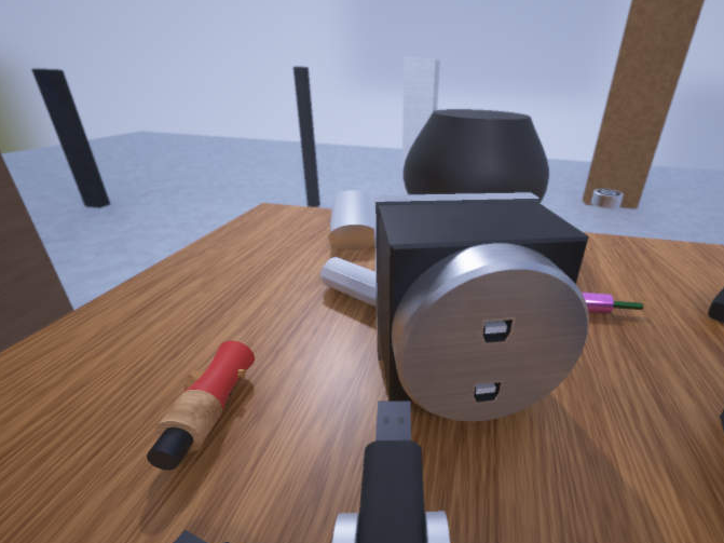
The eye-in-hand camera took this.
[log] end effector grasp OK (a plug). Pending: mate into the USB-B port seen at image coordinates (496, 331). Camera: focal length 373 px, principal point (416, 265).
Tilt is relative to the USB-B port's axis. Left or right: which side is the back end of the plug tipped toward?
Left
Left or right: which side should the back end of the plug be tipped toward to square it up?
Right
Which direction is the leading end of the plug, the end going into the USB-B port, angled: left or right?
right
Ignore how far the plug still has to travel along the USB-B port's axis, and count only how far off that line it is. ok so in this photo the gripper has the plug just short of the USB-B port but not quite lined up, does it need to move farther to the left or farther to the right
farther to the right
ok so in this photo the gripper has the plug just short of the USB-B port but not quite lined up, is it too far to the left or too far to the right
too far to the left
